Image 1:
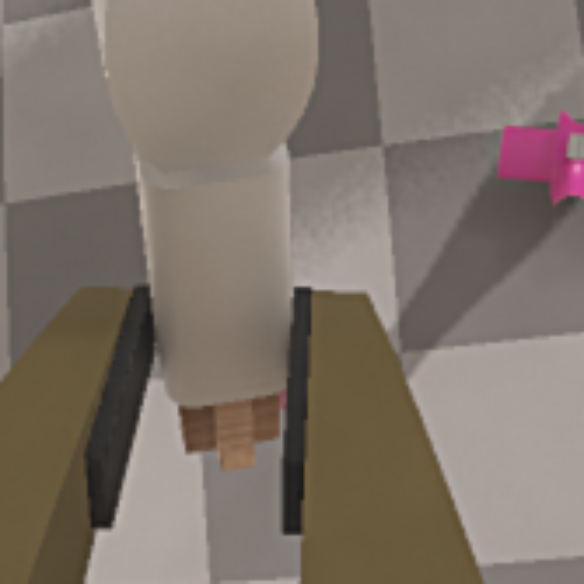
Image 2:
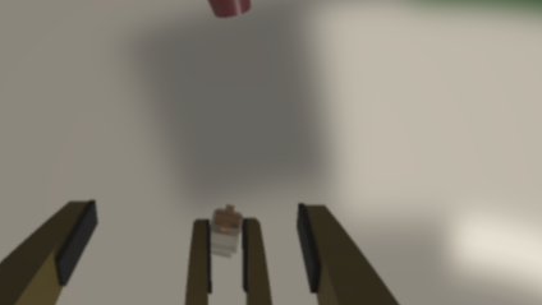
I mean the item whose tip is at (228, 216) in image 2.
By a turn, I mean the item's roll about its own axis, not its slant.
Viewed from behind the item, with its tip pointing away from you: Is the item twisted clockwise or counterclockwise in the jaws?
counterclockwise

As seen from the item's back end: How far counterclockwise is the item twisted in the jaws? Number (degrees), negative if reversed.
14

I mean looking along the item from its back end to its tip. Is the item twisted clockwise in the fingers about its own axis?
no
